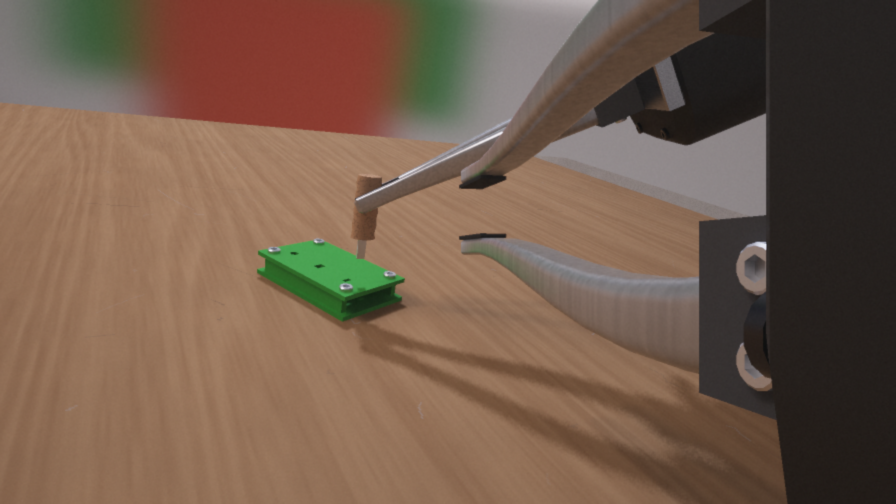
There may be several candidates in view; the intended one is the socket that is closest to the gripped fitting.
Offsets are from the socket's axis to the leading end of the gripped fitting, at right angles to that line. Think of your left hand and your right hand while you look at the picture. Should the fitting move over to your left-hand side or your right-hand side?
It should move over to the left-hand side.
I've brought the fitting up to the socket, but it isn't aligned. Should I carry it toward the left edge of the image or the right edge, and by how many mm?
The left edge, 4.8 mm
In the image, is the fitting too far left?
No
